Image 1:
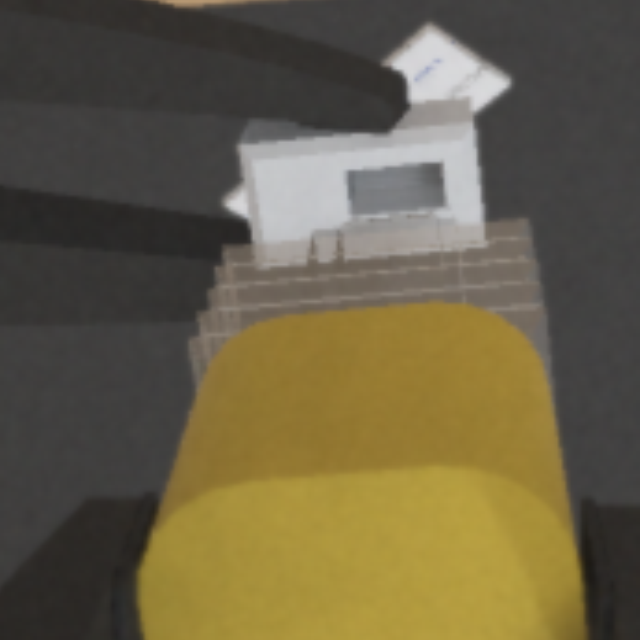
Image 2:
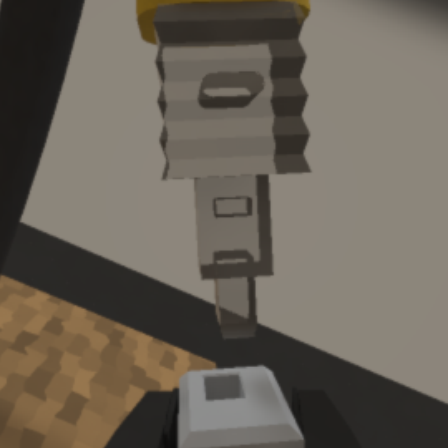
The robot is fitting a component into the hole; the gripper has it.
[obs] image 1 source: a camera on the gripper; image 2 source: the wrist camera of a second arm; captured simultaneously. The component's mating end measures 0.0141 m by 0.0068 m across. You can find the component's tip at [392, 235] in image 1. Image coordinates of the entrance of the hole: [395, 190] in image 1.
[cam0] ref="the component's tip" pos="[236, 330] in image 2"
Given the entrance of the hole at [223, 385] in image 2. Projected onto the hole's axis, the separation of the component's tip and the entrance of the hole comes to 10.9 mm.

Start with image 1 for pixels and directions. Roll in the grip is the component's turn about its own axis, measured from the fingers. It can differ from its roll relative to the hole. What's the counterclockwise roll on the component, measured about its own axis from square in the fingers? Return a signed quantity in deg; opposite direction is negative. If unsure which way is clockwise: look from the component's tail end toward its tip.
6

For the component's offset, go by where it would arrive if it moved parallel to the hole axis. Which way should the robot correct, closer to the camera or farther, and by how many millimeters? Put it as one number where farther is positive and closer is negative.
-3.0 mm

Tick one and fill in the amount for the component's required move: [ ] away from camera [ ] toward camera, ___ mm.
Toward camera, 3.0 mm

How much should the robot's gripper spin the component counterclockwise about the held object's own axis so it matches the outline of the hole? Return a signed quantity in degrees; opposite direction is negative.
0
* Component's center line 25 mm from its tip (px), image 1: [387, 308]
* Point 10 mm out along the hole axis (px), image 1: [394, 213]
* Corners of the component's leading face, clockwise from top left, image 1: [350, 220], [430, 213], [434, 249], [354, 257]
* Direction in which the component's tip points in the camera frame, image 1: [0.03, -0.27, 0.96]
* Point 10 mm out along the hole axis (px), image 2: [220, 335]
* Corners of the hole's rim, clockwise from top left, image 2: [203, 375], [238, 372], [245, 397], [206, 400]
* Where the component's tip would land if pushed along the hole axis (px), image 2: [238, 385]
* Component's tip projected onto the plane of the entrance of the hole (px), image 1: [394, 208]
